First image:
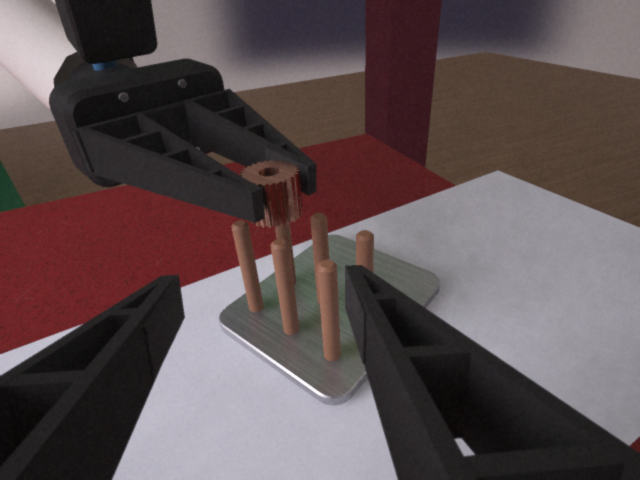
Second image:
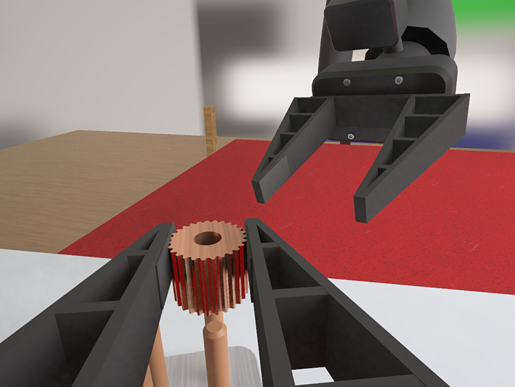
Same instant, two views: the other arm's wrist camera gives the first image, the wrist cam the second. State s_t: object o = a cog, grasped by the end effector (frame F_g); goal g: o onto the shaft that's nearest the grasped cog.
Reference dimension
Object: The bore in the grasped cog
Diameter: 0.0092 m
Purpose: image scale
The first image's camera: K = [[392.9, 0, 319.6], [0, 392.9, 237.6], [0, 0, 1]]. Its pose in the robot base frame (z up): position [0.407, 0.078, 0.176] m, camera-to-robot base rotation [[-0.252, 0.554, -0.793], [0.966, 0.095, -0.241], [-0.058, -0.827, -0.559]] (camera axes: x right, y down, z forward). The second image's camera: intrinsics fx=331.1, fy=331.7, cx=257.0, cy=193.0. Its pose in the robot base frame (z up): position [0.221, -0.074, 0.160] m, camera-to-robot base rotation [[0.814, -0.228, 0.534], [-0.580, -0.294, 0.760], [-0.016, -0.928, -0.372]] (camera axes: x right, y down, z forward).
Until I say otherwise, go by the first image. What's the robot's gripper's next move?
It's lined up and straight, so slide it straight on.
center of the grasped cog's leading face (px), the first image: [275, 212]
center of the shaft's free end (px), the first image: [279, 241]
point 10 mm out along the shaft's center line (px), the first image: [276, 224]
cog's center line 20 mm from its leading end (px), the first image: [269, 172]
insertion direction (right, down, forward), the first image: [0.06, 0.83, 0.56]
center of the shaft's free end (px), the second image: [214, 326]
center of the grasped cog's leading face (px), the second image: [211, 289]
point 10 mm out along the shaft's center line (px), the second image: [212, 304]
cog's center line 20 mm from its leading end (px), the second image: [207, 239]
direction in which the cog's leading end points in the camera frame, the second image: [0.02, 0.93, 0.37]
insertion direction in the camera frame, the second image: [0.02, 0.93, 0.37]
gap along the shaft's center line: 16.4 mm
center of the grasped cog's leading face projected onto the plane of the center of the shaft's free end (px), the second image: [214, 326]
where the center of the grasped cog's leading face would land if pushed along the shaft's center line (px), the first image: [279, 241]
